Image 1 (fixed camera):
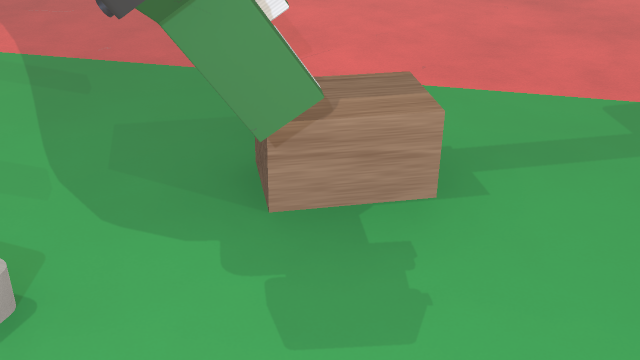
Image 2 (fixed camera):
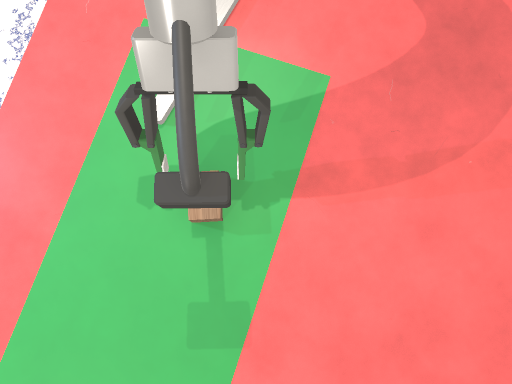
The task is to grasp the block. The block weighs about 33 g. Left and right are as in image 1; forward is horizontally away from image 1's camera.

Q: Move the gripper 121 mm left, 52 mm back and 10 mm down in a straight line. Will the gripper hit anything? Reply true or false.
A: false
